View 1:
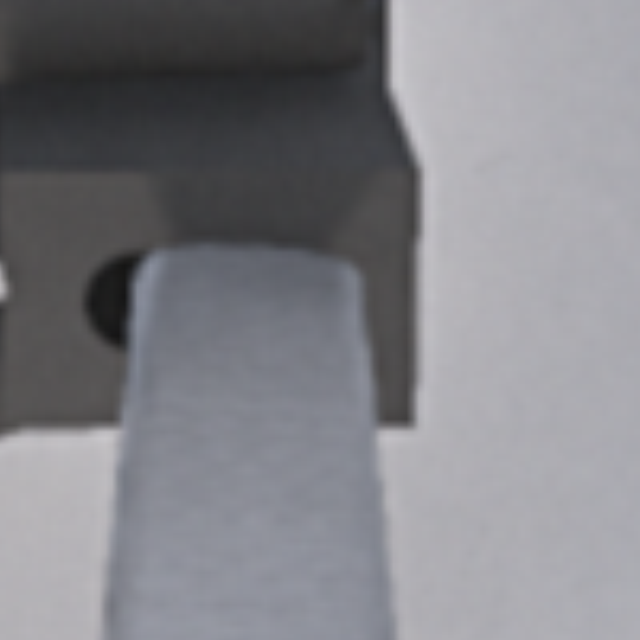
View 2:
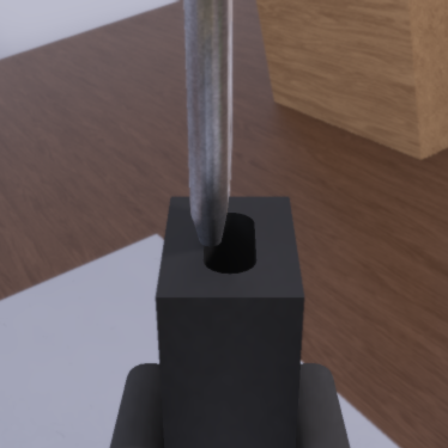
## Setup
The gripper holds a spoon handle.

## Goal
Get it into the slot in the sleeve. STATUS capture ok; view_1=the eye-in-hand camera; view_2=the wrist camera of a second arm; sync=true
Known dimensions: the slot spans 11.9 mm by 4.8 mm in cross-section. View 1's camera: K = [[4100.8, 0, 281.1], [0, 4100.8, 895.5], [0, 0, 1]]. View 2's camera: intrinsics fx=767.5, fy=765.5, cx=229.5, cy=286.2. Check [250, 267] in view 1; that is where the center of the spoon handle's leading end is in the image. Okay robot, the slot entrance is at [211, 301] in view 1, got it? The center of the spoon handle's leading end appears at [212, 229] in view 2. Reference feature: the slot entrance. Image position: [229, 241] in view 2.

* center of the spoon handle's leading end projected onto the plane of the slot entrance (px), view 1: [249, 266]
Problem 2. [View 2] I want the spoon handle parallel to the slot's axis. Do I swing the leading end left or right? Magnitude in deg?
0°
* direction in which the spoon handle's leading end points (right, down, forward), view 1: [-0.01, -0.39, 0.92]
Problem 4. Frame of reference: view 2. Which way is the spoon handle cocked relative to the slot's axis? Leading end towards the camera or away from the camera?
away
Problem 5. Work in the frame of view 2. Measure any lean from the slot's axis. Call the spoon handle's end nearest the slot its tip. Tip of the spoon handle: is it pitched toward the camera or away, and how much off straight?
Away, 3°
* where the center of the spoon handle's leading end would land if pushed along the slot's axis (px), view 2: [212, 232]
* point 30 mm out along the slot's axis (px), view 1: [240, 495]
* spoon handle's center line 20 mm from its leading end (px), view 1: [249, 387]
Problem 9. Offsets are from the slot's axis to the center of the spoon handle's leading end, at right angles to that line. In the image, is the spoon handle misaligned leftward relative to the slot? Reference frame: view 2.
Yes
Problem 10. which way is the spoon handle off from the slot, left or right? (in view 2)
left
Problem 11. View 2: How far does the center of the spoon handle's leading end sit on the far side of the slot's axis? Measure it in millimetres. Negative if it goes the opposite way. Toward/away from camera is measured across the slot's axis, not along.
1.8
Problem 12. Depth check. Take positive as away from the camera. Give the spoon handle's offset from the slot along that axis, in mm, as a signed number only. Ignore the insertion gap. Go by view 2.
+1.8
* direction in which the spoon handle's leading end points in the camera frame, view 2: [0.00, 0.82, 0.57]
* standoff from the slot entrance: 0.3 mm
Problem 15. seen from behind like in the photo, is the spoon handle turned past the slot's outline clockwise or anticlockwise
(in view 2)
clockwise
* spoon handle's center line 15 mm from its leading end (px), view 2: [210, 75]
